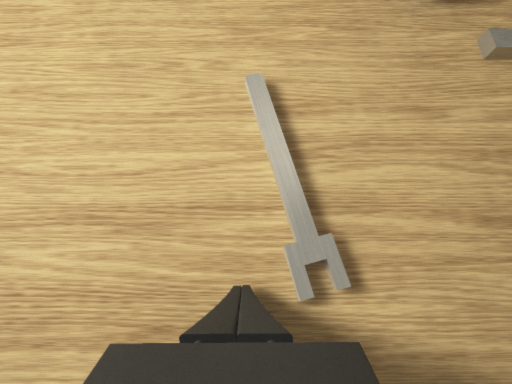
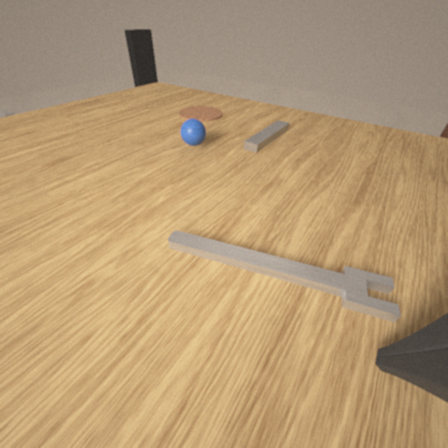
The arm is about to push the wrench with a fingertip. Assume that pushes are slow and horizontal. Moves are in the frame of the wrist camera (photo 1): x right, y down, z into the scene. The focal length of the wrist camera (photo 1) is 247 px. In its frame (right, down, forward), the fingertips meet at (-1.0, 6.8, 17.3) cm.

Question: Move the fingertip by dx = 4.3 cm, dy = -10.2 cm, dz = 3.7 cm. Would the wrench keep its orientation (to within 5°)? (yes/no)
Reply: yes

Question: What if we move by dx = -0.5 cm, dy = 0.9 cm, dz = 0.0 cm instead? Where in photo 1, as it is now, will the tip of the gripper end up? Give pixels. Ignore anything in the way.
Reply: (234, 301)
